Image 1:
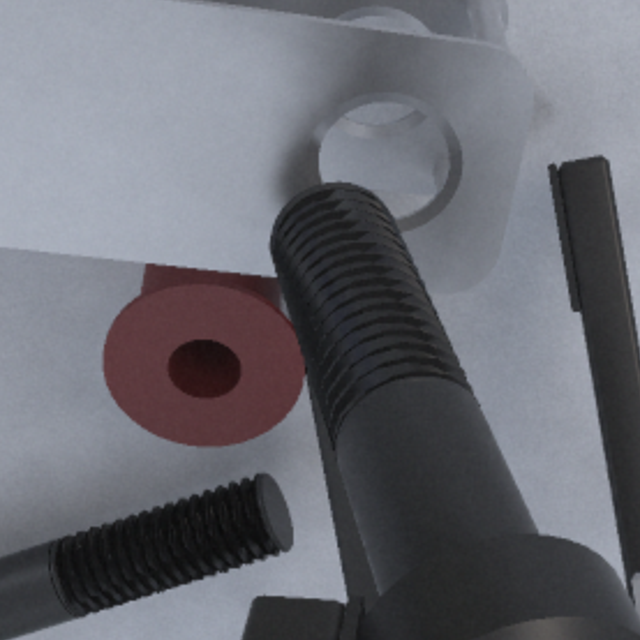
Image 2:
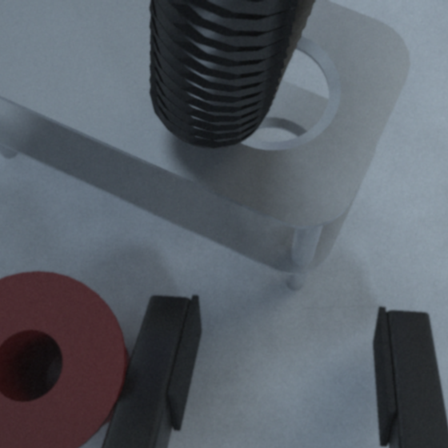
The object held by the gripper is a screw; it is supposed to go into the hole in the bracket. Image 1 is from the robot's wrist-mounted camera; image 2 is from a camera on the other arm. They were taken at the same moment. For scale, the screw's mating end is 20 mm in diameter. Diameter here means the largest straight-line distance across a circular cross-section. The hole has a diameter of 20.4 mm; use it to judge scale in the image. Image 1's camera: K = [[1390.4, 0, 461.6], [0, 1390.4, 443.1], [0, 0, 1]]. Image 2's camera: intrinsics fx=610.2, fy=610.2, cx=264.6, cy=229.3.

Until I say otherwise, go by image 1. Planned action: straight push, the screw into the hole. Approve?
No. Swing the screw's back end 10° to the left, pivoting on its tip. Shift the screw 9 mm to the right and 8 mm toward the viewer. Then slide it straight in.

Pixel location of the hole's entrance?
(384, 165)

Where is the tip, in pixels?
(331, 236)

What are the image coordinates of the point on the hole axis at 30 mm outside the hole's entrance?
(394, 267)

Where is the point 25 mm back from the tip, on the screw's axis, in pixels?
(365, 324)

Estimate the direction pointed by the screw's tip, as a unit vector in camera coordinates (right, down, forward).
[-0.26, -0.61, 0.75]

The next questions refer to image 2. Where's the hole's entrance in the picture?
(273, 88)

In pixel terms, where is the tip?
(210, 96)

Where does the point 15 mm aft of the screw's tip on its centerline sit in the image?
(220, 47)

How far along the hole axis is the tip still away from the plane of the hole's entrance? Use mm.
7 mm

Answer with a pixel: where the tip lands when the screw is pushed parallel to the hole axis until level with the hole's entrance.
(213, 115)

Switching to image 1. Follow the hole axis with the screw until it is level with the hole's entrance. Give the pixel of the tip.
(331, 214)

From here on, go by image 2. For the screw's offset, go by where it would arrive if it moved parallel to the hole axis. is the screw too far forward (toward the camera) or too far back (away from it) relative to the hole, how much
too far forward, 5 mm
